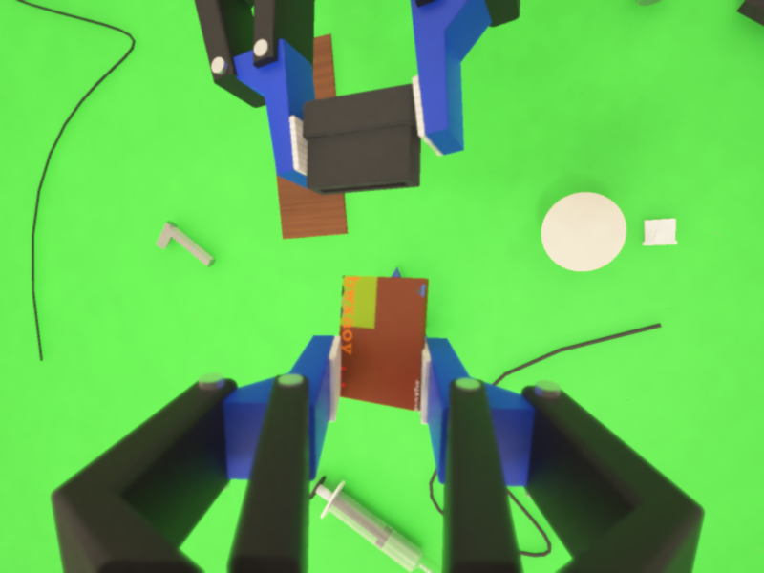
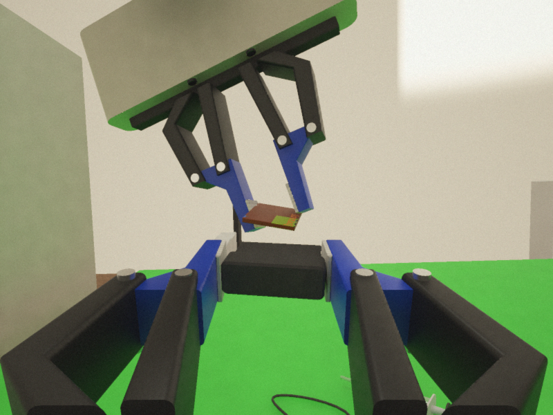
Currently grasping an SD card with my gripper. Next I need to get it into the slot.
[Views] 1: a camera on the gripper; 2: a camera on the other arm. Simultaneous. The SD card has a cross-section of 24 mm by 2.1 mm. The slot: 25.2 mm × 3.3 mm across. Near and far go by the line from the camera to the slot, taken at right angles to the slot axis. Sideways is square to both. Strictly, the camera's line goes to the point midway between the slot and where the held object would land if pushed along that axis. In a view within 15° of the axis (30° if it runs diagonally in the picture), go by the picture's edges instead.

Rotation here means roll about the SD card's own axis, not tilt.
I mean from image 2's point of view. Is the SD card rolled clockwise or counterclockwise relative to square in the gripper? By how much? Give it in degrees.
clockwise, 30 degrees
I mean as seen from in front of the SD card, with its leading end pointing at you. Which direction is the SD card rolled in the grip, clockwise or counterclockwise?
clockwise
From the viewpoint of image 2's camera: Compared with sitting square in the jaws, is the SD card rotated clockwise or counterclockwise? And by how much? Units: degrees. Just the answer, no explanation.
clockwise, 30 degrees
